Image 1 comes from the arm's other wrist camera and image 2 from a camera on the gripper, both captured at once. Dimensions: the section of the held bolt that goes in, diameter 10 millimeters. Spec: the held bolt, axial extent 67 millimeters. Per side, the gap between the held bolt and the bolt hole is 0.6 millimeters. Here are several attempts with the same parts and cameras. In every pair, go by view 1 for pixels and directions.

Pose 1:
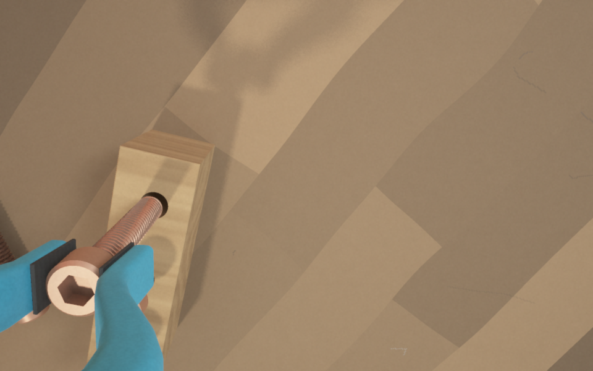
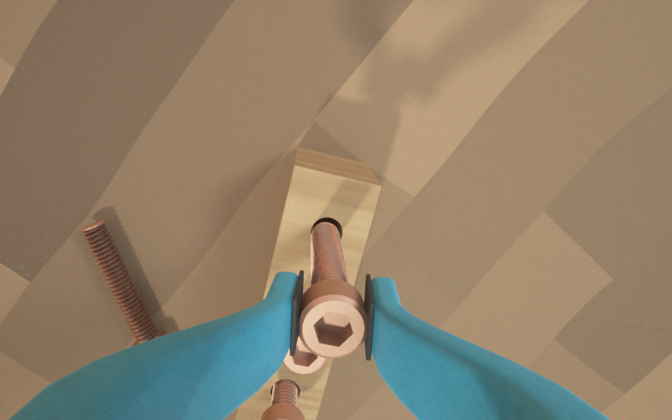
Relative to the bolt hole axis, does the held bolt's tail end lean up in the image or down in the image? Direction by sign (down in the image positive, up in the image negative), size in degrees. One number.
0

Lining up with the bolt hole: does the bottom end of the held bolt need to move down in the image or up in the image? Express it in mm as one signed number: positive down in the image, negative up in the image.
0.0

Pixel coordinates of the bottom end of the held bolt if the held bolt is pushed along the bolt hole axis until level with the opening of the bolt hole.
[152, 205]

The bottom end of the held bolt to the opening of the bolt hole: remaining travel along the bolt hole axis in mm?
3.1 mm

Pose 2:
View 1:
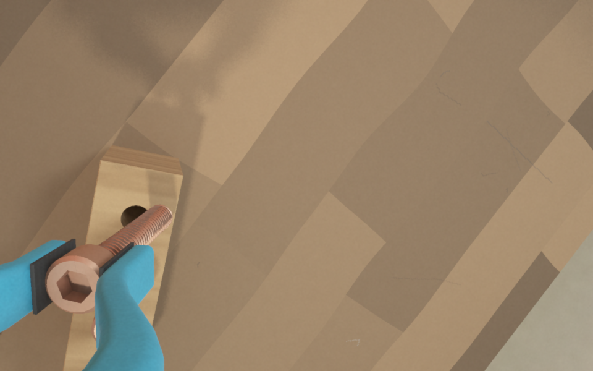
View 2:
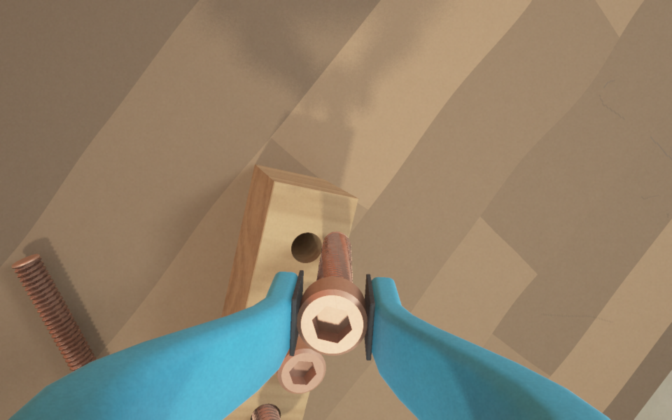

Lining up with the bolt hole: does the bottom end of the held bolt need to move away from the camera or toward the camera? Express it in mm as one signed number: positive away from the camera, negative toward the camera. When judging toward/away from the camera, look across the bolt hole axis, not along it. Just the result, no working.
2.9

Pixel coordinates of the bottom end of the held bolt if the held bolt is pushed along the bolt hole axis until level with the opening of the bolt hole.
[160, 213]

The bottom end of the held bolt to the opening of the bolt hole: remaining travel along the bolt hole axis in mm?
4.3 mm

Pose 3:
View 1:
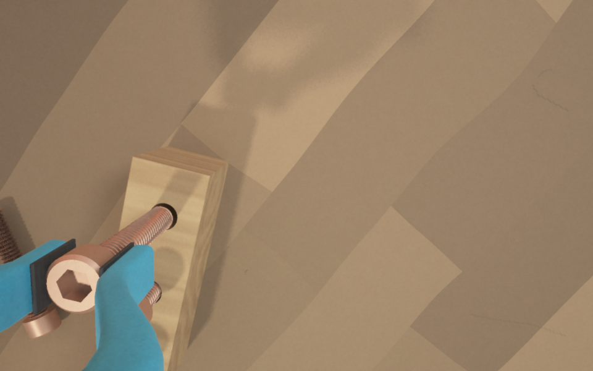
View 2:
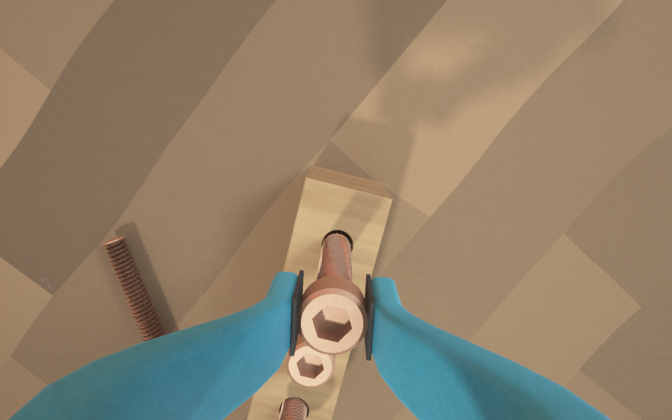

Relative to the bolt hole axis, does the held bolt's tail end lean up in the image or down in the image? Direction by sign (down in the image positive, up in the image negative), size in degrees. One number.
0

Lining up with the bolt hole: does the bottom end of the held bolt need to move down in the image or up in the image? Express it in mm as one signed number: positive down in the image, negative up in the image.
0.0

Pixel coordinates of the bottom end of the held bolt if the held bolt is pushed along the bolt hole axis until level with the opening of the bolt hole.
[162, 216]

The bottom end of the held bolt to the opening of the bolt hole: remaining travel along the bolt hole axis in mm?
2.2 mm

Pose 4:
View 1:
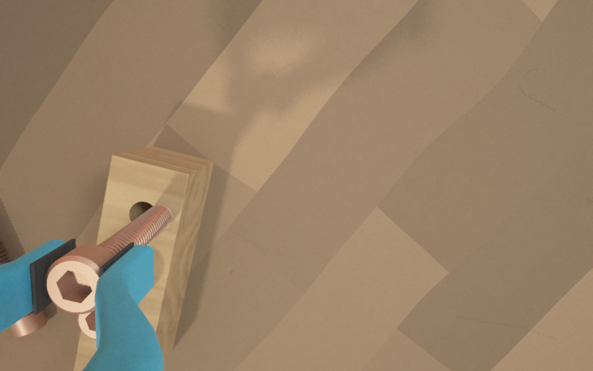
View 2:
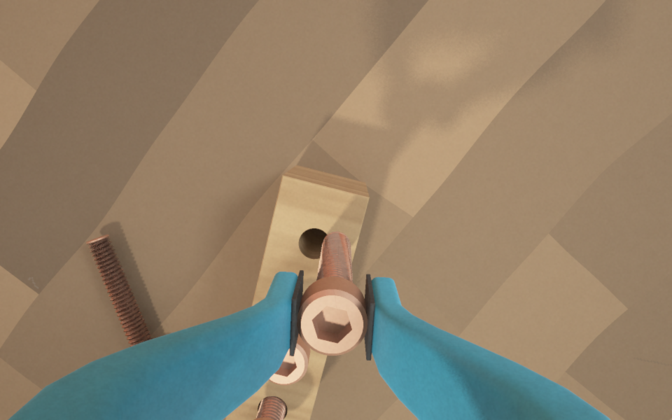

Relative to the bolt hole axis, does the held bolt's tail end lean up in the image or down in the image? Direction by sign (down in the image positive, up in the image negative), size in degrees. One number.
1

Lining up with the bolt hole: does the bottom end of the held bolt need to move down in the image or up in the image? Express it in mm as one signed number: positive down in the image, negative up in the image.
0.2

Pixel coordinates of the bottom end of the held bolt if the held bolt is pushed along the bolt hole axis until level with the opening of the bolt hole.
[162, 215]

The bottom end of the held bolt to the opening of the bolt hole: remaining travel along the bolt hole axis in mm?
2.1 mm
